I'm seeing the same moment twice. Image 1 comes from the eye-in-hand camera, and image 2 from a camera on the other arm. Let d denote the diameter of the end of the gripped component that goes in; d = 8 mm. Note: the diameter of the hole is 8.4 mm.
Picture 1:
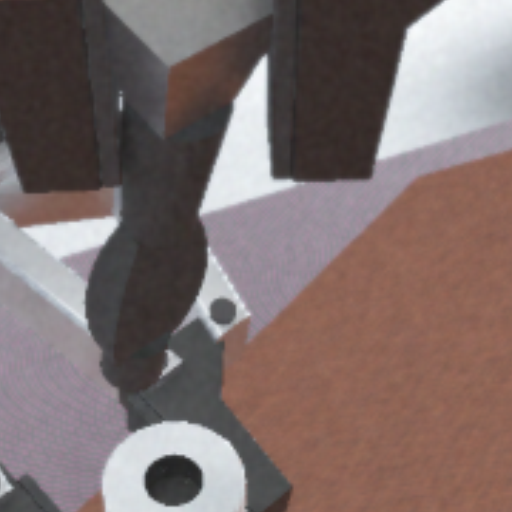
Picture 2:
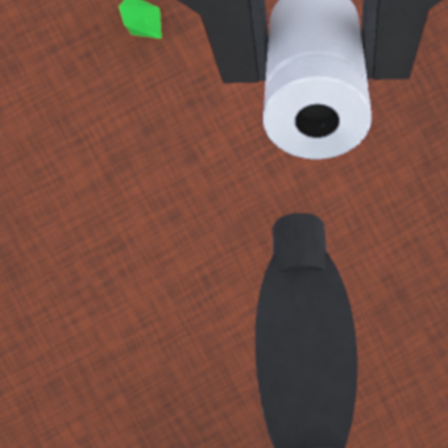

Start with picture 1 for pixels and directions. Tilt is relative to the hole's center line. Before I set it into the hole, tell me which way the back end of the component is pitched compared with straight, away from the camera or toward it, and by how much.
Toward the camera by 7°
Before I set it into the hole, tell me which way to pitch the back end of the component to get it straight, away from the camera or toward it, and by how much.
Away from the camera by 7°
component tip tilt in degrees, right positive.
-8
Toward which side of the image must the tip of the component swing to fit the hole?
Right
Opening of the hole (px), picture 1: (173, 479)
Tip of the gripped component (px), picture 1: (131, 366)
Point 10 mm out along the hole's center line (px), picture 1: (170, 440)
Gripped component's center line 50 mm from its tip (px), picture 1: (177, 104)
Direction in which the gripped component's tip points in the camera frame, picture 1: [-0.11, 0.58, 0.81]
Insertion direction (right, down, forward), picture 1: [0.05, 0.66, 0.75]
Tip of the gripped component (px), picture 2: (298, 225)
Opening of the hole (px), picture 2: (317, 121)
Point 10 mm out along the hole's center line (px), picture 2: (318, 158)
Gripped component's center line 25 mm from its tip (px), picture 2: (307, 397)
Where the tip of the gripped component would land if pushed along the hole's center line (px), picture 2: (298, 111)
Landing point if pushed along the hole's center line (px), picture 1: (143, 482)
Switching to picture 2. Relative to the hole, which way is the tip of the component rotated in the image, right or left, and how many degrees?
Left, 3 degrees
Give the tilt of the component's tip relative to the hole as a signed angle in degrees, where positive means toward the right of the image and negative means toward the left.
-3°
